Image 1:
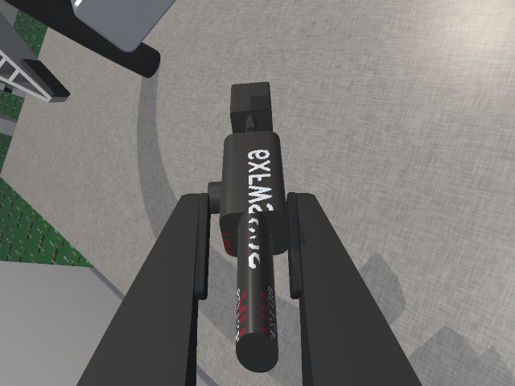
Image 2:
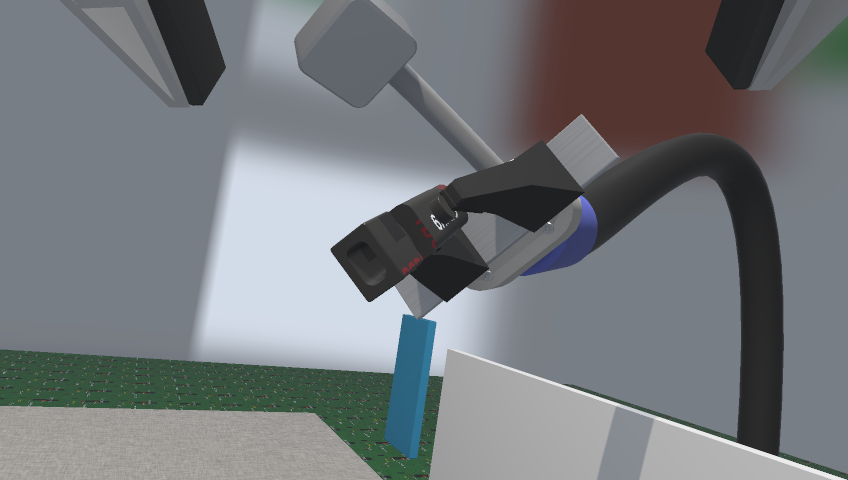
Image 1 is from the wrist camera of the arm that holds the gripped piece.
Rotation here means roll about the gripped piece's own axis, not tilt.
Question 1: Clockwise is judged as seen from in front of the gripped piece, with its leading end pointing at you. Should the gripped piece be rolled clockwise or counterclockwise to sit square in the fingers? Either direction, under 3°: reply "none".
counterclockwise
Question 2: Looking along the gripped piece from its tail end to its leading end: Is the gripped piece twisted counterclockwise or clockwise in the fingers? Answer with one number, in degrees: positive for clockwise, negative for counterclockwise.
-5
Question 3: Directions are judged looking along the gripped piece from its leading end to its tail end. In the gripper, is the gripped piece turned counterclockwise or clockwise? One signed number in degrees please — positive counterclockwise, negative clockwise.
-5
